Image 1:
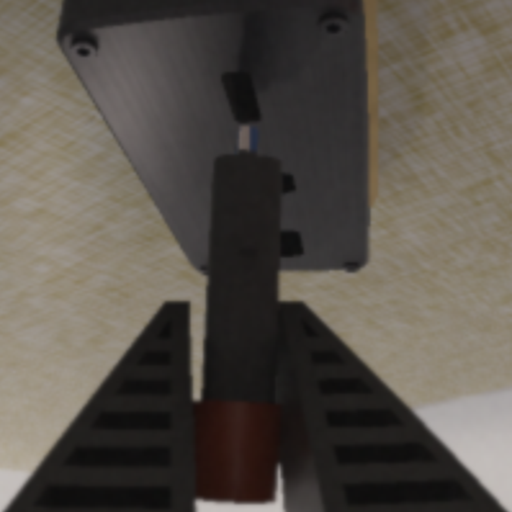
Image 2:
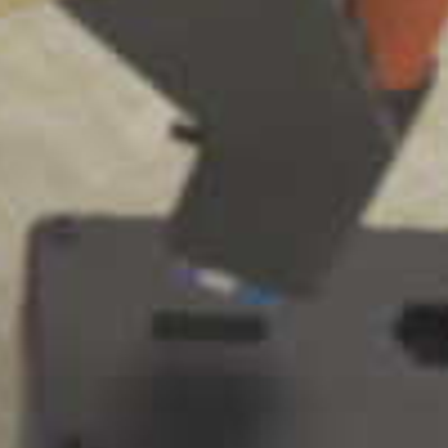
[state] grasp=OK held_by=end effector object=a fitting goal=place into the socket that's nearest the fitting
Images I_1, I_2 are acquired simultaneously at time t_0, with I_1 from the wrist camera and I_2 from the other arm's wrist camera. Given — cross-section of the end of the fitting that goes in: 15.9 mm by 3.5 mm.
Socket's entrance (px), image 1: (242, 98)
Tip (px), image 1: (245, 141)
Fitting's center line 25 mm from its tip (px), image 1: (241, 267)
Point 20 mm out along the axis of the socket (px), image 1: (240, 187)
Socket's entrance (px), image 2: (208, 327)
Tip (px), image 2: (229, 284)
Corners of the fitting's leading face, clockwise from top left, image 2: (183, 260), (278, 293), (275, 309), (180, 276)
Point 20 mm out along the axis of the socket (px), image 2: (230, 234)
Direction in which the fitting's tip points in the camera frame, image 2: [-0.18, 0.66, 0.73]
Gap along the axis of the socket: 9.0 mm
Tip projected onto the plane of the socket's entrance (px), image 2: (220, 325)
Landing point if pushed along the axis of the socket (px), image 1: (246, 103)
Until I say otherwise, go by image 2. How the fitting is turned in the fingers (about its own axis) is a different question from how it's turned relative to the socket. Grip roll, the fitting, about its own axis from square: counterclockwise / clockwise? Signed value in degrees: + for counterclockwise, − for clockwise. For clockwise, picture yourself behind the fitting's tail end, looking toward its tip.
+0.4
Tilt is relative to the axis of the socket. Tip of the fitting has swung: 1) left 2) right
1
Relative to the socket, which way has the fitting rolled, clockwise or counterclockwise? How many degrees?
Clockwise, 13.7°
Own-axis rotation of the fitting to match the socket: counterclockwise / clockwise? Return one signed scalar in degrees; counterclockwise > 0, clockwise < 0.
+13.7
